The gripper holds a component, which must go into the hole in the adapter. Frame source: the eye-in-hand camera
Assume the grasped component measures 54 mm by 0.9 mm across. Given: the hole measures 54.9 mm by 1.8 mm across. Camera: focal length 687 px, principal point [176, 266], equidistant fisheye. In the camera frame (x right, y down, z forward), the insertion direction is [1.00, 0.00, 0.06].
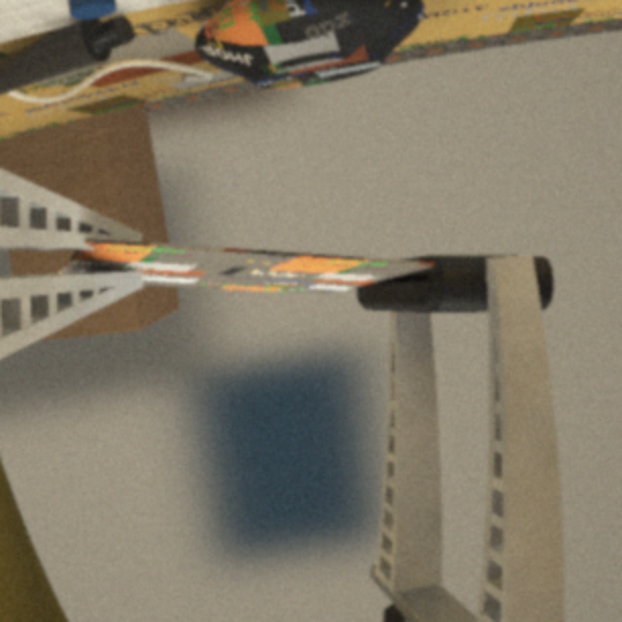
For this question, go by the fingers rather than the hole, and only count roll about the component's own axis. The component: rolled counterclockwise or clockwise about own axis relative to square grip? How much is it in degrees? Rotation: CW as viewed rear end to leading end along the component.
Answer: 10° counterclockwise
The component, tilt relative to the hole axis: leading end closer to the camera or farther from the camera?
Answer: farther
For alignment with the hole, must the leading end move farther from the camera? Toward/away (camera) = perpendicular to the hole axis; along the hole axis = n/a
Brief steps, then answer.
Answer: Leading end at [376, 280], hole at [390, 280]
Gap along the axis ≈ 7.7 mm
Pushed straight in, it lands at [401, 279]
Its miss has a component of 11.3 px closer to the camera
Scale that way ≈ 1.27 px/mm
Offset = 11.3 / 1.27 = 8.9 mm
So: yes
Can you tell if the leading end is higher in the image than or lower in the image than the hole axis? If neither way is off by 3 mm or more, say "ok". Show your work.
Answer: Leading end at [376, 280], hole at [390, 280]
Gap along the axis ≈ 7.7 mm
Pushed straight in, it lands at [401, 279]
Its miss has a component of 0.0 px up in the image
Scale that way ≈ 3.45 px/mm
Offset = 0.0 / 3.45 = 0.0 mm
So: ok
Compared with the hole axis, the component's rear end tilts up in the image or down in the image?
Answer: up
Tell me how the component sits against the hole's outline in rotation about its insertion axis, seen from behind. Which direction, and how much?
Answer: Counterclockwise, 7 degrees
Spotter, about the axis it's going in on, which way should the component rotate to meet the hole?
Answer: Clockwise
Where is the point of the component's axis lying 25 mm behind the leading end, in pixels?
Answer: [298, 275]
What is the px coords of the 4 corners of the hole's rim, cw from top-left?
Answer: [361, 279], [427, 273], [427, 280], [361, 284]
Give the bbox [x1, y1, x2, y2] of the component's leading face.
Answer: [332, 263, 431, 293]
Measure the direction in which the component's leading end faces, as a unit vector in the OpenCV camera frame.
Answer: [0.96, 0.05, 0.28]
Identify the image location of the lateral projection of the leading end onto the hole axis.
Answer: [366, 280]
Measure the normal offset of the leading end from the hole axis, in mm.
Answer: 8.9
